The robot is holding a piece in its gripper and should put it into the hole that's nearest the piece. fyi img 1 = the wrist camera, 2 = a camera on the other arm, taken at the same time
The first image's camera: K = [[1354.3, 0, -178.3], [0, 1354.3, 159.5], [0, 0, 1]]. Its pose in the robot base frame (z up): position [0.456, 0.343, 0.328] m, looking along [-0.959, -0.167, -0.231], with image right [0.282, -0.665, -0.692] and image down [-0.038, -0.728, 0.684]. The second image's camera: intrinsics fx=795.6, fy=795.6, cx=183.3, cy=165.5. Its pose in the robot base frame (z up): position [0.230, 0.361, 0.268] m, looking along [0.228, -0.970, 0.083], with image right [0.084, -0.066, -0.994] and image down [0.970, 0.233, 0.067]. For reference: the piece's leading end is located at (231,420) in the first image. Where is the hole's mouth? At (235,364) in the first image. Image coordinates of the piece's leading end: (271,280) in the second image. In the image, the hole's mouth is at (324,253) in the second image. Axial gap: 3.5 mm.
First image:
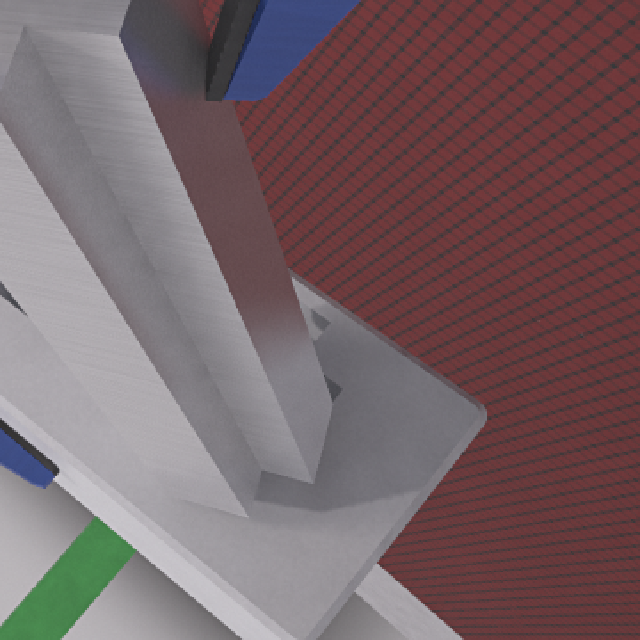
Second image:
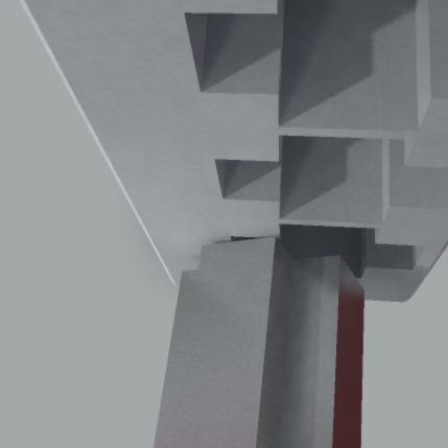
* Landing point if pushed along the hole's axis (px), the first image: (230,425)

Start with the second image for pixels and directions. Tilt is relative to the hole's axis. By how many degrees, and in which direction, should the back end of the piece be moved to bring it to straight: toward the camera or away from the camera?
12.3°, away from the camera

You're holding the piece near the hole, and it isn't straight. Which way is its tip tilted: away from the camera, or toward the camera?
away

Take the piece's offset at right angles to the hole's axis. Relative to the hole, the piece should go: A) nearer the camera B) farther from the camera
A

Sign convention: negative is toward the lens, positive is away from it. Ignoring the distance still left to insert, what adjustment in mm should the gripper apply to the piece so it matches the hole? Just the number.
-4.9

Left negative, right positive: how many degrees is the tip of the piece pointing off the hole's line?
1.9°
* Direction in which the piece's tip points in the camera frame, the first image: [0.40, 0.45, 0.80]

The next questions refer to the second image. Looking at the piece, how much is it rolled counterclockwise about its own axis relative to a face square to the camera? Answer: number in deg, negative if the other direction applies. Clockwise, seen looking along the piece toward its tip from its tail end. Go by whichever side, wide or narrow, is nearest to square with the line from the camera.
24.6
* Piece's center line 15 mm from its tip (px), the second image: (263,371)
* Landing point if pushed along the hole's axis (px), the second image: (272,259)

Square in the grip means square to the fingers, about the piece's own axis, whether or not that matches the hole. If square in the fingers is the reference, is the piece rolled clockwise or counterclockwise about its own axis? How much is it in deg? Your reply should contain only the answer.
Clockwise, 15.3 degrees
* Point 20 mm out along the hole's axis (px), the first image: (241,331)

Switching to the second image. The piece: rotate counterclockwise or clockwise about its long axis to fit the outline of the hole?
Clockwise

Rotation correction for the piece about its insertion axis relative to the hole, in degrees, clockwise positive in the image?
+22.4
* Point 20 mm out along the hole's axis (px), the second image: (321,386)

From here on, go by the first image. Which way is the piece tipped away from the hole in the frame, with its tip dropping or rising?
dropping

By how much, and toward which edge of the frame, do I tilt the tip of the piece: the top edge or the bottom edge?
6.8° toward the top edge
